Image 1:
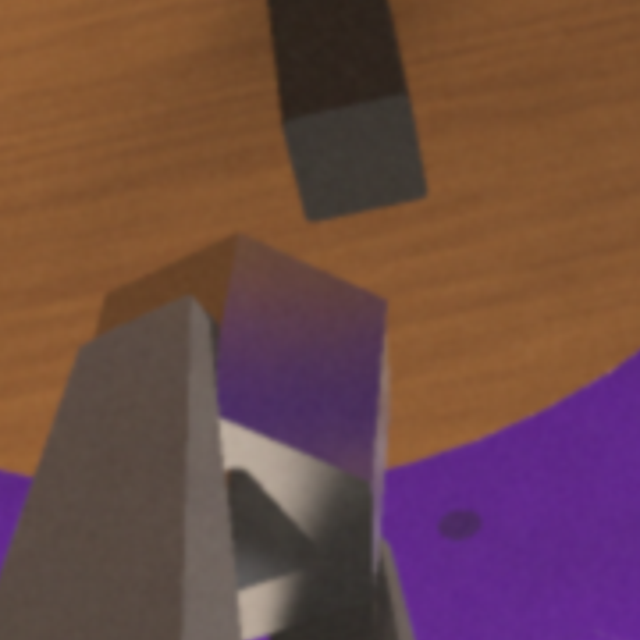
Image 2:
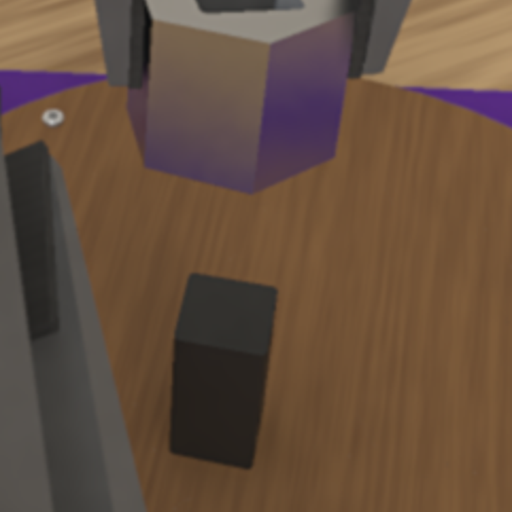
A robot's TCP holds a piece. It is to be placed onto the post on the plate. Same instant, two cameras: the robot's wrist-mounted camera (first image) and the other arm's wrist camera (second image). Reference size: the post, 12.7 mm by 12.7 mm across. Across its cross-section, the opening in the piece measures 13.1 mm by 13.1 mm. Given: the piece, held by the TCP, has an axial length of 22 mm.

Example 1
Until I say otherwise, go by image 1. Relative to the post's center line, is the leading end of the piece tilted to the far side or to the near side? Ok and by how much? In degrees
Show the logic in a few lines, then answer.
Leading end at [250, 354]
10 mm back along its center line: [238, 432]
If it were straight, that would be at [256, 430]
The difference has a component of 1.4 px to the far side
At about 8.28 px/mm, that's 1.4 / 8.28 = 0.2 mm
Its rear end leans asin(0.2 / 10) = 1° that way, so its leading end points to the near side
Answer: 1 deg to the near side
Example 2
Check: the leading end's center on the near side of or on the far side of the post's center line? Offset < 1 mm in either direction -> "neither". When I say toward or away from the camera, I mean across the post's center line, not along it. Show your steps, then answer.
Image 1: leading end at [250, 354], post at [356, 160]
Image 2: leading end at [227, 134], post at [226, 312]
Let g be the gap along the axis, d the offset away from image 1's camera, and s the offset to the right in image 1
s ≈ -12.2 mm
In image 1 it looks 15.5 mm out along the axis: 0.57 g + 0.82 d + 0.05 s = 15.5
In image 2 it looks -1.9 mm across the axis (right is positive): -0.98 d - 0.2 s = -1.9
Solving: g = 21.9 mm, d = 4.4 mm
Answer: Far side
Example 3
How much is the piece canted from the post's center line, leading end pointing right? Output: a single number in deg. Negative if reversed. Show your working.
Leading end at [250, 354]
10 mm back along its center line: [238, 432]
If it were straight, that would be at [256, 430]
The difference has a component of 19.1 px left
At about 11.41 px/mm, that's 19.1 / 11.41 = 1.7 mm
Its rear end leans asin(1.7 / 10) = 10° that way, so its leading end points right
Answer: 10
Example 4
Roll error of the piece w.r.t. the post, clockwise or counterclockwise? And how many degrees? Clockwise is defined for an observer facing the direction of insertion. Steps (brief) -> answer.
Across its leading end, its midline runs from [133, 404] to [378, 301]
Matched to the post, that would run from [109, 368] to [398, 341]
So it's rolled about 21° counterclockwise
Answer: 21 deg counterclockwise
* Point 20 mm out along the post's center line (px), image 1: [378, 287]
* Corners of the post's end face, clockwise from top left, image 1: [280, 121], [409, 92], [429, 197], [306, 224]
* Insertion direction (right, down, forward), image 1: [-0.05, -0.70, 0.71]
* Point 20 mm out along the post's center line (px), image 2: [235, 212]
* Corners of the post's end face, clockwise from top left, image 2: [189, 271], [278, 287], [266, 356], [172, 338]
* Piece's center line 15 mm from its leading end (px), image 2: [237, 37]
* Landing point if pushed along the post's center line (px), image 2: [219, 244]
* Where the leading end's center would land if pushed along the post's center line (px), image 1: [239, 213]
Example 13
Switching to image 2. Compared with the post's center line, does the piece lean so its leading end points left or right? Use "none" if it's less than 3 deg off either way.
none
